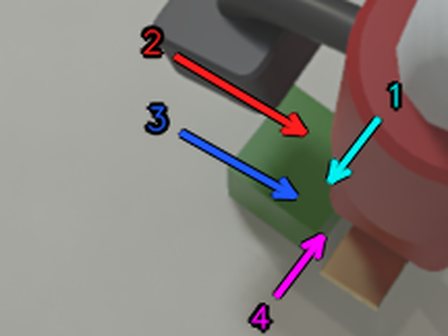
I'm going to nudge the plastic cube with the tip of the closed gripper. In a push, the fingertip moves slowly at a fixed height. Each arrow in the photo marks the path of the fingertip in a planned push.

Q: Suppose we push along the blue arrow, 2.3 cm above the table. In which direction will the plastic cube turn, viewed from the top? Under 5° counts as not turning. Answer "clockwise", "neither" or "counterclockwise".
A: counterclockwise
